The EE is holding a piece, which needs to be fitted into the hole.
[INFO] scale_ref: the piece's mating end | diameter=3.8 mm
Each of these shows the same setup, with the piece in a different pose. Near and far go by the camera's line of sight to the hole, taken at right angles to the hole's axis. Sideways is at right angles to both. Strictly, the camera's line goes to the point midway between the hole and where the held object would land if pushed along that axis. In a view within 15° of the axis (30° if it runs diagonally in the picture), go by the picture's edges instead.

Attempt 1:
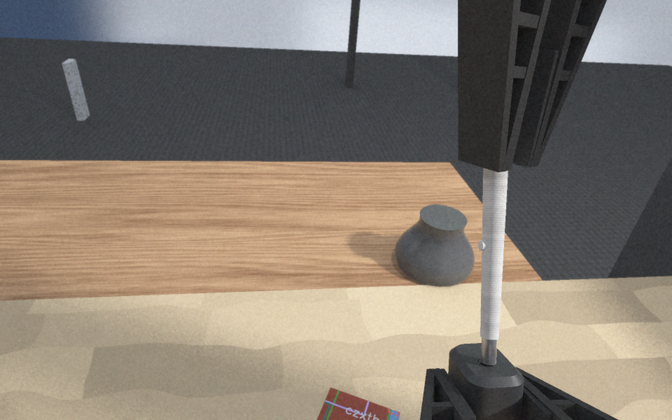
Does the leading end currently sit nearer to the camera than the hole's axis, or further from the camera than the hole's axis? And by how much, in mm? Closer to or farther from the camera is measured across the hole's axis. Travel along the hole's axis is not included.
nearer, 1.0 mm
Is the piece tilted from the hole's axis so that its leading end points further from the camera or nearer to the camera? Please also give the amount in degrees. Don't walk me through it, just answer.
nearer, 9°
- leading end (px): (488, 362)
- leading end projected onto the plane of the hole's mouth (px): (488, 364)
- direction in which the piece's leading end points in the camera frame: [-0.03, 1.00, 0.02]

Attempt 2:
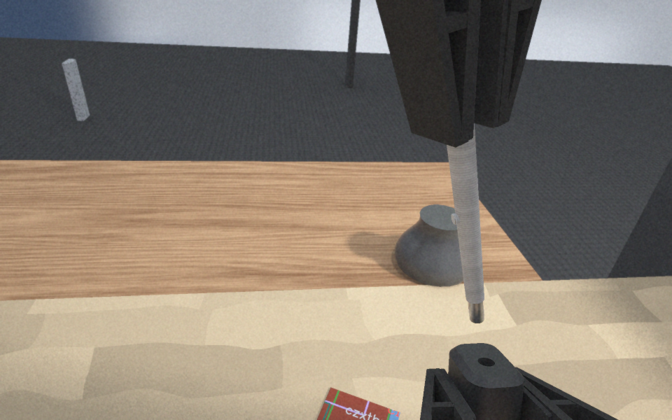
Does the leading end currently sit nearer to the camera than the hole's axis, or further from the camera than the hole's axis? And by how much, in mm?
further, 0.3 mm
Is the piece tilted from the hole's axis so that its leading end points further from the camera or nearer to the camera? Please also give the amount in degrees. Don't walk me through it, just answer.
further, 17°
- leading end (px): (477, 318)
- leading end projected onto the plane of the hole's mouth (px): (474, 359)
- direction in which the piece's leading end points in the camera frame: [0.21, 0.89, 0.41]

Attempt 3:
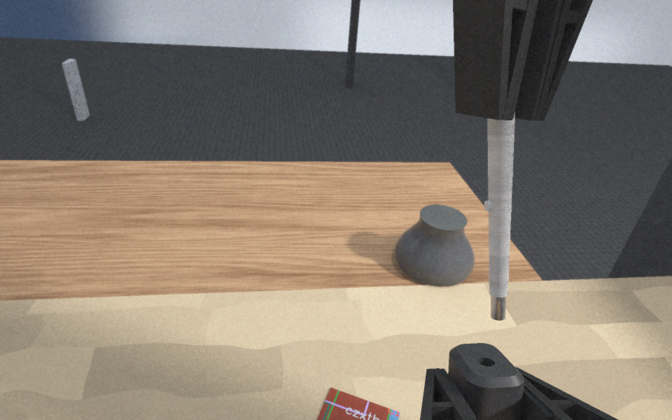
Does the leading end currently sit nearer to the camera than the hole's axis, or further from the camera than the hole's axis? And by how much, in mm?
further, 3.5 mm
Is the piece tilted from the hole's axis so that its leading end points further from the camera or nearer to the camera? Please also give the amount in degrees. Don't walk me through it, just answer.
further, 4°
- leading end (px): (498, 317)
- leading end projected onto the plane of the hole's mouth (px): (495, 356)
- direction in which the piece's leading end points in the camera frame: [0.08, 0.97, 0.24]

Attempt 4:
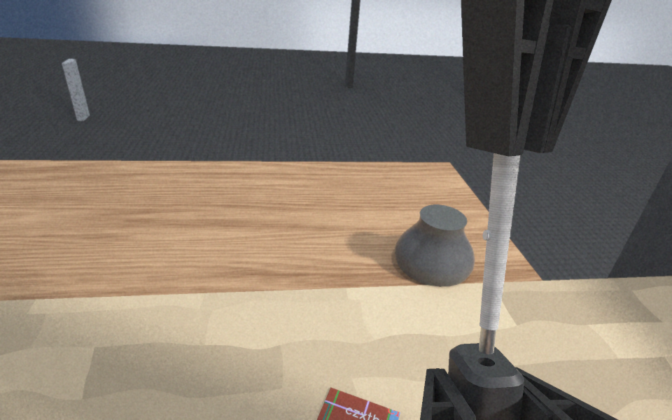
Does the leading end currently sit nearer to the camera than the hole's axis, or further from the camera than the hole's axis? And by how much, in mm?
nearer, 1.3 mm
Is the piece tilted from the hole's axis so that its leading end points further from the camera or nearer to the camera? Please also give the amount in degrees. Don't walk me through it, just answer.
nearer, 3°
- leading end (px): (486, 351)
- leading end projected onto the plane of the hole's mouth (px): (485, 364)
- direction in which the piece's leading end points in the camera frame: [-0.05, 0.99, 0.15]

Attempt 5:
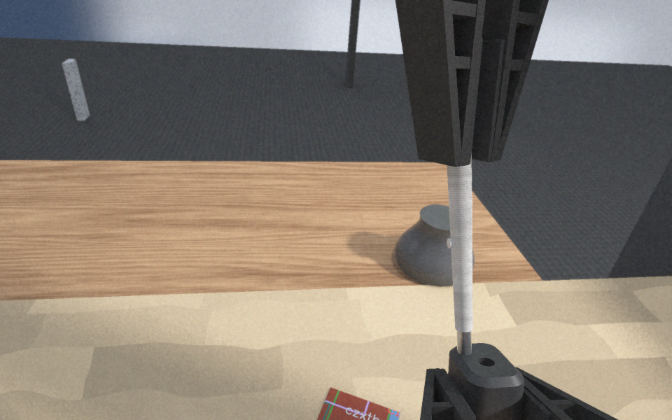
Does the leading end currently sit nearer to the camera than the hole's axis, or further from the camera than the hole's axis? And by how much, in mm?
further, 1.6 mm
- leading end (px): (464, 351)
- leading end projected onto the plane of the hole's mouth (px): (464, 355)
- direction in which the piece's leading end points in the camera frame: [0.08, 0.98, 0.17]

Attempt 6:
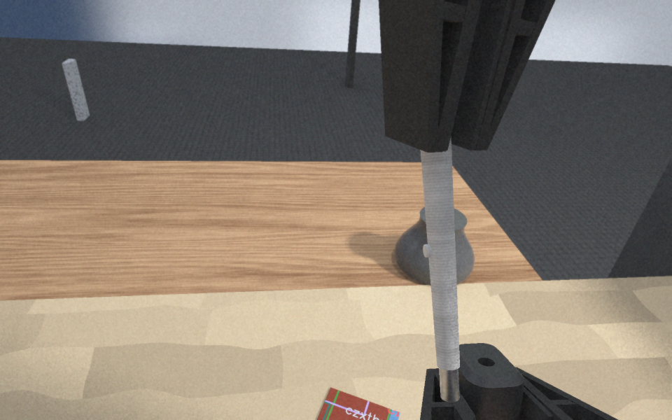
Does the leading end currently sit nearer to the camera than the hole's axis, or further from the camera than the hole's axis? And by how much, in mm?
nearer, 28.4 mm
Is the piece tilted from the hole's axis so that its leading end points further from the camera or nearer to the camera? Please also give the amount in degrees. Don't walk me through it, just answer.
nearer, 6°
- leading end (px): (450, 397)
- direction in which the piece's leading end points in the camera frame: [0.07, 1.00, 0.05]

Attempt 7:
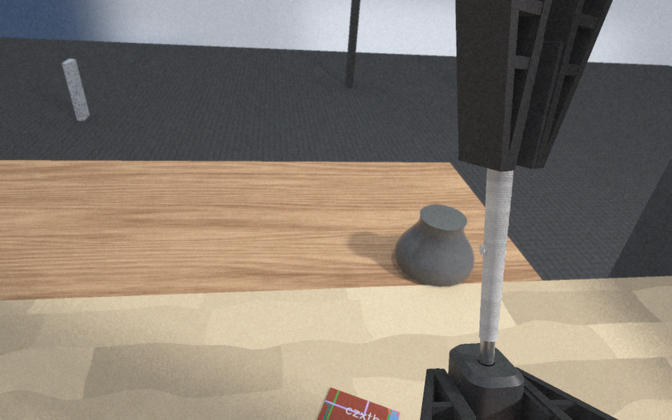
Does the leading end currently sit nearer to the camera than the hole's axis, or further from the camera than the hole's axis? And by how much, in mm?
0.0 mm
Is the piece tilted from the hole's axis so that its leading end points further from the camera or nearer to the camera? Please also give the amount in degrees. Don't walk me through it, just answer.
0°
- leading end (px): (486, 361)
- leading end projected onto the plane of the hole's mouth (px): (486, 361)
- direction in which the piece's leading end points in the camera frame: [0.00, 0.98, 0.19]

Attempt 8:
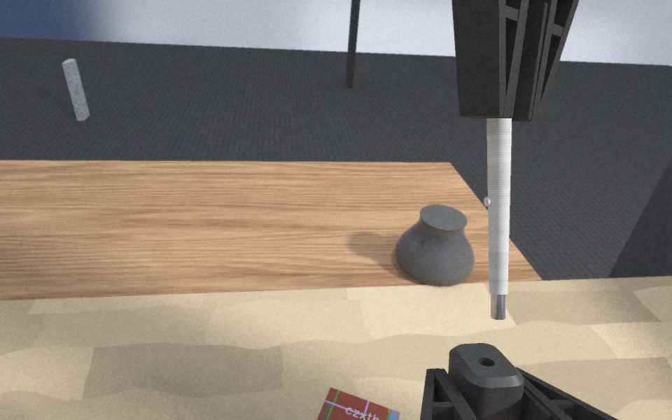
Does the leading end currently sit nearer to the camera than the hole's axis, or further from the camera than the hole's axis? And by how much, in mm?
further, 3.1 mm
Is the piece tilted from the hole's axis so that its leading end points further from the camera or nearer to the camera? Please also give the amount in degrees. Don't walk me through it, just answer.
nearer, 8°
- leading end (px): (498, 318)
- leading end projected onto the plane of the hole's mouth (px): (495, 357)
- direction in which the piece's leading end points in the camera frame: [0.01, 1.00, 0.04]
